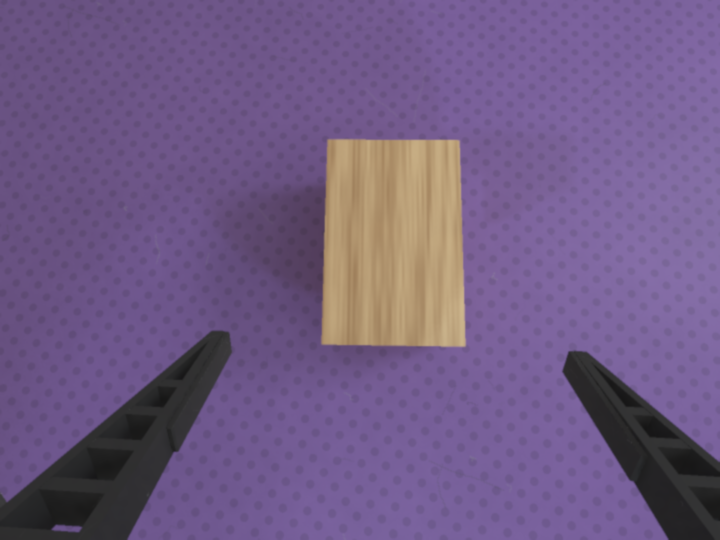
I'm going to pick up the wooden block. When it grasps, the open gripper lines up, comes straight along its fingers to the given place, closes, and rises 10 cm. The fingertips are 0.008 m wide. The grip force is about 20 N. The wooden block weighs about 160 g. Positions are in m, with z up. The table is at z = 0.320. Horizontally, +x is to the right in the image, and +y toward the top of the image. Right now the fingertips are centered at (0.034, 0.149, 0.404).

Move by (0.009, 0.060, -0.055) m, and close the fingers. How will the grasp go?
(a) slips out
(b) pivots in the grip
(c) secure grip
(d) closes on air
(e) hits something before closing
c

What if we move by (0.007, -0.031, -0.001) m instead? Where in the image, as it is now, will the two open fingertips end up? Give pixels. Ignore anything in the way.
(247, 440) and (593, 461)
